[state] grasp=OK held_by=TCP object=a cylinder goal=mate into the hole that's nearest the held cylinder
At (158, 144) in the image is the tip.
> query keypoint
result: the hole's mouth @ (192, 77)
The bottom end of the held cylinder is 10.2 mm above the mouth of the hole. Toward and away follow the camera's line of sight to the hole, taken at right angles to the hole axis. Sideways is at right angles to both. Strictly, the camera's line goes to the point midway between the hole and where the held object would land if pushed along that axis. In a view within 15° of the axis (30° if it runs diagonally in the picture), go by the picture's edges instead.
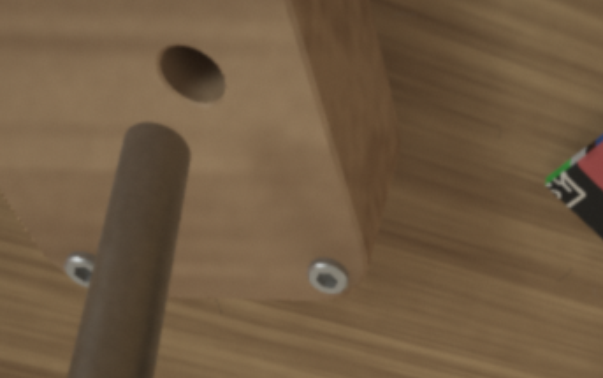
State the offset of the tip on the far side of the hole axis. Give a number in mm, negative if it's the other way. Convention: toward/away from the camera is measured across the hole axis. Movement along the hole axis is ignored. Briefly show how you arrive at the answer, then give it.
Tip at (158, 144), hole at (192, 77)
Gap along the axis ≈ 10.2 mm
Pushed straight in, it lands at (188, 87)
Its miss has a component of 10.7 px away from the camera
Scale that way ≈ 7.34 px/mm
Offset = 10.7 / 7.34 = 1.5 mm
Answer: +1.5
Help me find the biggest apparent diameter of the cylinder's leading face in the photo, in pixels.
50 px
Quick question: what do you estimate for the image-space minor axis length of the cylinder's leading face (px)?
34 px
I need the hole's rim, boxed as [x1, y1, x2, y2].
[159, 47, 224, 104]
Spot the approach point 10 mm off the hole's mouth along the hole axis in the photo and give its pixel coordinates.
(163, 132)
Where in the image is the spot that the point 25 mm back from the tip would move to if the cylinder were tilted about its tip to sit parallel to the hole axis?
(69, 317)
